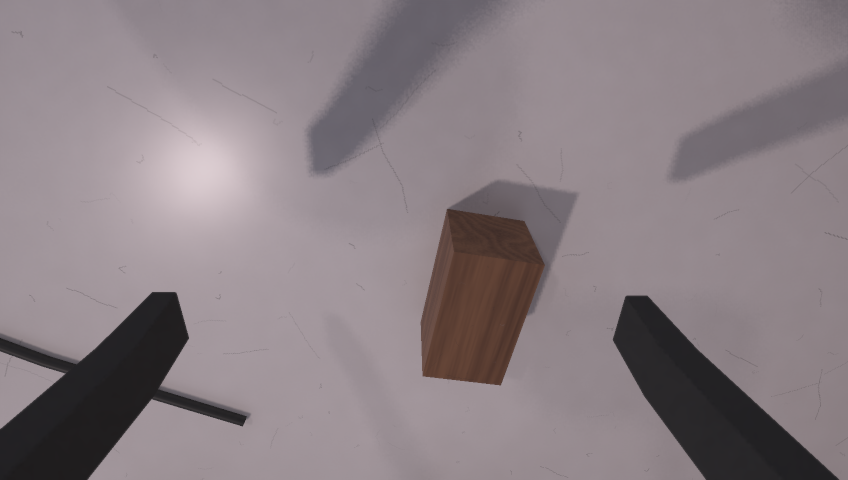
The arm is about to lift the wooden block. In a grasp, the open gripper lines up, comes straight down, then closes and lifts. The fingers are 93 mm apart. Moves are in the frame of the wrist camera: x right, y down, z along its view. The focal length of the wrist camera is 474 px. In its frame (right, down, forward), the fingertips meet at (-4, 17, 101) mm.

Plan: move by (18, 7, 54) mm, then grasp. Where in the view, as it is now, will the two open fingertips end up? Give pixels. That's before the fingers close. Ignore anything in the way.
(324, 310) and (605, 311)

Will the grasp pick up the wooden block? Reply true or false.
true

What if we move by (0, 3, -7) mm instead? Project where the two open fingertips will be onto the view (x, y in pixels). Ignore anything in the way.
(163, 337) and (633, 339)
